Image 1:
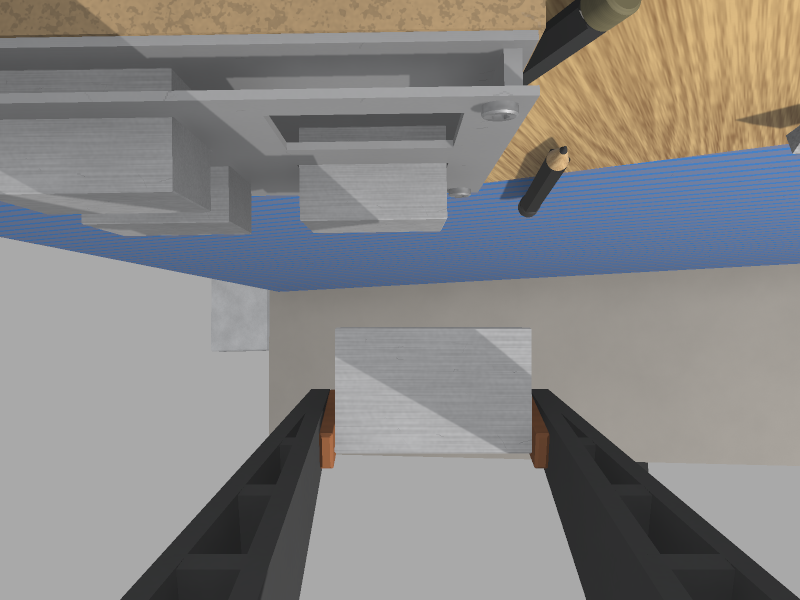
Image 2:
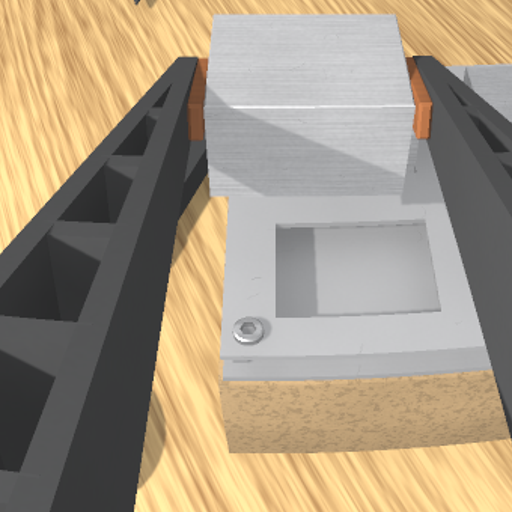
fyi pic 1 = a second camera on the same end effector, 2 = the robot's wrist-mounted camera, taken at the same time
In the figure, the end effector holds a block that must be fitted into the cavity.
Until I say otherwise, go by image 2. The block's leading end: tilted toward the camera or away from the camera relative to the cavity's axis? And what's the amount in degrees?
Away, 1 degree

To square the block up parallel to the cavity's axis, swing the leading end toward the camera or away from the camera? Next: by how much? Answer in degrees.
Toward, 1 degree

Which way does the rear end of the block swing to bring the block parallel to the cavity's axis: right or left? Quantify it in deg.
Left, 1 degree
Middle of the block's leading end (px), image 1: (430, 327)
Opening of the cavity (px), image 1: (367, 133)
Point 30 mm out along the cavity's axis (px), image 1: (369, 294)
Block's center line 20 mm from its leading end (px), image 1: (430, 435)
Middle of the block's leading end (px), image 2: (304, 146)
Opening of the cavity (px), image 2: (355, 266)
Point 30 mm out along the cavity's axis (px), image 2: (363, 170)
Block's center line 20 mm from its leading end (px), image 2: (307, 62)
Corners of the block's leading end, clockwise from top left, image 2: (218, 101), (386, 100), (401, 195), (210, 197)
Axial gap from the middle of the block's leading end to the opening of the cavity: 36.3 mm
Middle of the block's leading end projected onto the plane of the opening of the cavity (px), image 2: (302, 266)
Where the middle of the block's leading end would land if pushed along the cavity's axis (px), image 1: (427, 132)

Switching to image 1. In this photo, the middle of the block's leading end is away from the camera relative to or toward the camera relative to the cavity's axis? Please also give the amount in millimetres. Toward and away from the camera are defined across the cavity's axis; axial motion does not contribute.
Away, 0.4 mm
